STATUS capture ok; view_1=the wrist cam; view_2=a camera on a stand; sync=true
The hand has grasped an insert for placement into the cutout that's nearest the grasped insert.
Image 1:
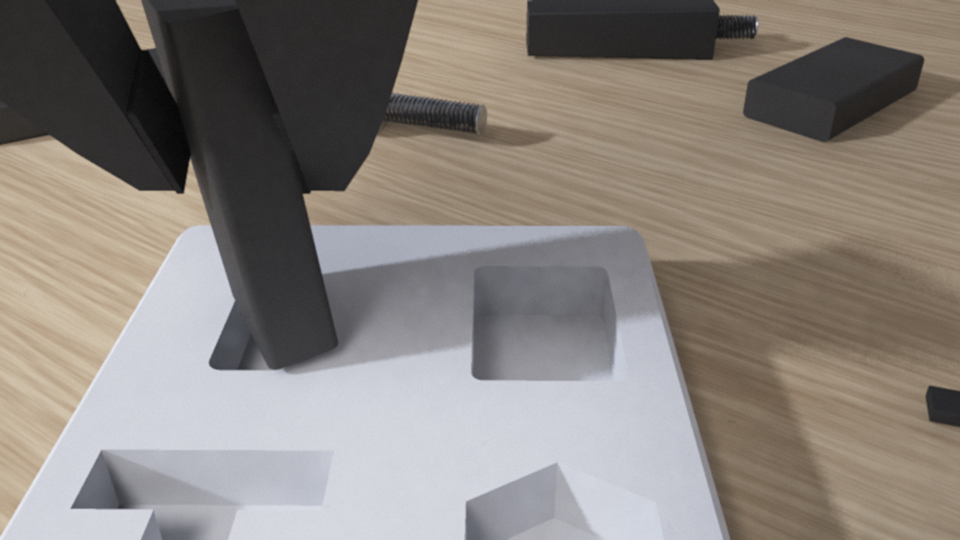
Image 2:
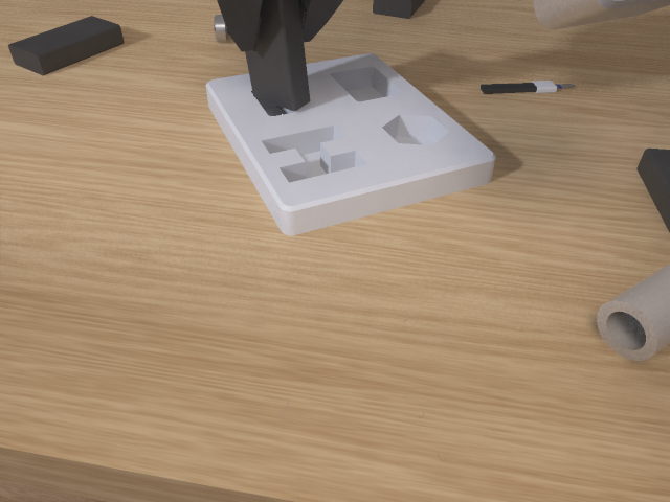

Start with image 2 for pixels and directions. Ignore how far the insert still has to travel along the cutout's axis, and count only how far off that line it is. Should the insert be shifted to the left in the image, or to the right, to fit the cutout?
It should be shifted to the left.
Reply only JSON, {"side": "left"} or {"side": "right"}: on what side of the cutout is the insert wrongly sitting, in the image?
{"side": "right"}
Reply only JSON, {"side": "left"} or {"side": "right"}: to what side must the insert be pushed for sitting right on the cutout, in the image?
{"side": "left"}
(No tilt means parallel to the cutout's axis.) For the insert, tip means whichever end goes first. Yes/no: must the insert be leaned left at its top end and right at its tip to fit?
no
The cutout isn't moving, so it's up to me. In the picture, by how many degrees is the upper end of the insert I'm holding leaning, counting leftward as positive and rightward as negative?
5.2°
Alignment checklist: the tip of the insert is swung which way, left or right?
right
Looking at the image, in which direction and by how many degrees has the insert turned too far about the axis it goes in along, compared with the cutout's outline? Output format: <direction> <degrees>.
counterclockwise 27.6
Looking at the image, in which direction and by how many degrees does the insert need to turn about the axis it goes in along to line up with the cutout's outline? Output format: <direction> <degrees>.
clockwise 27.6
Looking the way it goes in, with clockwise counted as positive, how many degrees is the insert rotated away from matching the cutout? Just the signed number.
-27.6
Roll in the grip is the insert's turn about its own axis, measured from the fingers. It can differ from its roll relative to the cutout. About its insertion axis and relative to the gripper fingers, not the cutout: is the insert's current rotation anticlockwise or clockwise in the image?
anticlockwise
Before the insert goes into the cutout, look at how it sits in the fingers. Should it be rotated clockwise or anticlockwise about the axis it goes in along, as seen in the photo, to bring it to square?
It should be rotated clockwise.
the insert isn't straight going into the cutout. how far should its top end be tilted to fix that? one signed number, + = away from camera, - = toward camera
+2.1°
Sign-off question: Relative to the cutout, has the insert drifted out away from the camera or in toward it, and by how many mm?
In toward the camera, 1 mm
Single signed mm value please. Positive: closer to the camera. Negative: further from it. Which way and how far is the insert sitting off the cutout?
1
